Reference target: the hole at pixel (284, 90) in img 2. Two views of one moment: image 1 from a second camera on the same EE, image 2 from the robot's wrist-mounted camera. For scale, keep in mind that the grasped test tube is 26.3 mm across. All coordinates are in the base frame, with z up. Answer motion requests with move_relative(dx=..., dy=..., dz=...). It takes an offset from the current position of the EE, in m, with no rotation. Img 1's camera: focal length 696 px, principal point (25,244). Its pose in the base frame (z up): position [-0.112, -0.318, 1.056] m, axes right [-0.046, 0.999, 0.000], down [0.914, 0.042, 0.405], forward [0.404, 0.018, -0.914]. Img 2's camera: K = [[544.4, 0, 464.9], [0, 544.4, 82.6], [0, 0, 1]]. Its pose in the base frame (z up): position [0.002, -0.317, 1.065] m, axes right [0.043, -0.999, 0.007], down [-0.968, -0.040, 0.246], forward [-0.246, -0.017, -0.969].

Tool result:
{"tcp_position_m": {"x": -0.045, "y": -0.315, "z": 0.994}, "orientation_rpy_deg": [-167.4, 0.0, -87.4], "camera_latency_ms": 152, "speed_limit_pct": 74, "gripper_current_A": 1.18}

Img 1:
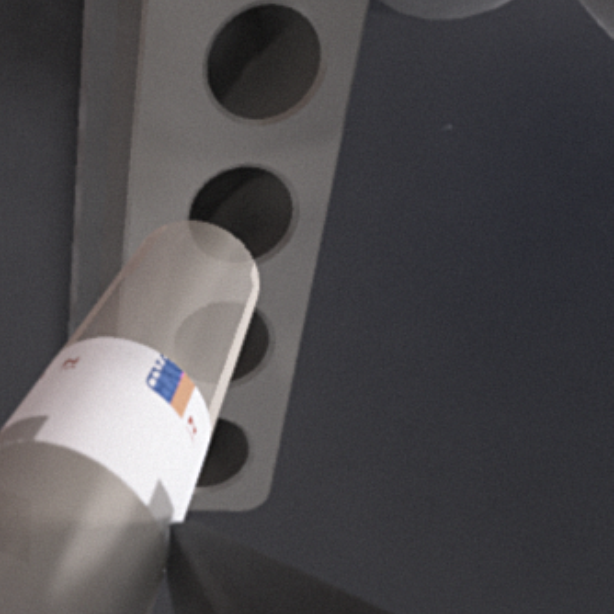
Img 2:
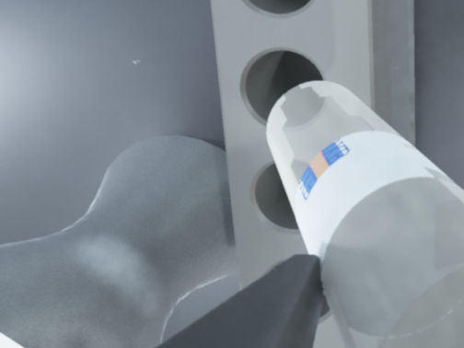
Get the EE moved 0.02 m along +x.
move_relative(dx=0.020, dy=0.000, dz=0.000)

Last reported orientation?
[-167.4, 0.0, -87.4]

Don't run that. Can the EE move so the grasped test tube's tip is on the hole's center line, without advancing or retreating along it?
move_relative(dx=0.000, dy=0.020, dz=0.000)
